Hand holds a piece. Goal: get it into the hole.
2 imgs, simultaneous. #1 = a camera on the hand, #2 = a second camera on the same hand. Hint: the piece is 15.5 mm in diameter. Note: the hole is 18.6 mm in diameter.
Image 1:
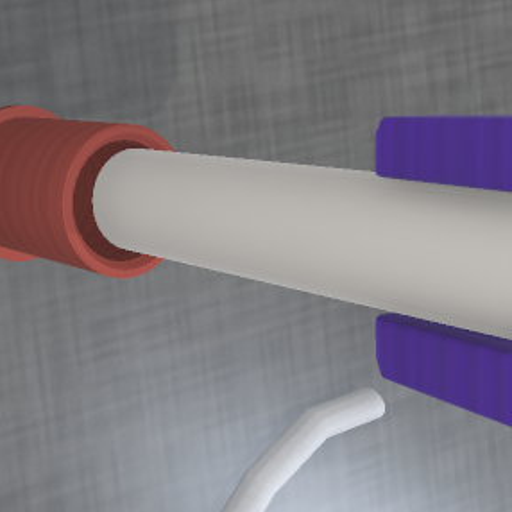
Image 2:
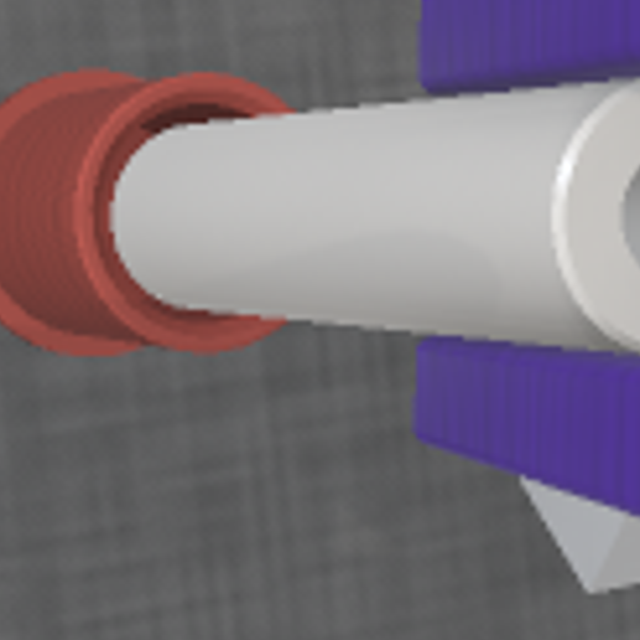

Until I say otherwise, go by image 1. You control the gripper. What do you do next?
It's lined up and straight, so slide it straight in.

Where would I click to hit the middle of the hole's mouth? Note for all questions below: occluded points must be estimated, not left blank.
[128, 201]

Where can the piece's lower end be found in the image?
[134, 199]

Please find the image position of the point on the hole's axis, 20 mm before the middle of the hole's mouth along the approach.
[226, 218]

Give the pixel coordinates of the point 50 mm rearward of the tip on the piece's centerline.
[441, 250]

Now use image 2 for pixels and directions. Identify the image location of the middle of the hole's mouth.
[209, 213]

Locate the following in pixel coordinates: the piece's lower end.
[199, 216]

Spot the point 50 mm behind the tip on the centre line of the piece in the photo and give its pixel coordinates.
[507, 216]

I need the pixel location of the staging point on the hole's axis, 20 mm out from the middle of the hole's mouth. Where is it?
[313, 212]

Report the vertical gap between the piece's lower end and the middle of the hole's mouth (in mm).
0.1 mm

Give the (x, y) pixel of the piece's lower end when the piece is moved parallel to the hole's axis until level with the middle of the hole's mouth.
[198, 216]

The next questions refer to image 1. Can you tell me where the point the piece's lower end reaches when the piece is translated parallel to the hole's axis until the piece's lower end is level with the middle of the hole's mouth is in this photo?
[133, 198]

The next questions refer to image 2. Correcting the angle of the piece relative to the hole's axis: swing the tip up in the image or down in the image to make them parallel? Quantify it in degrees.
0°
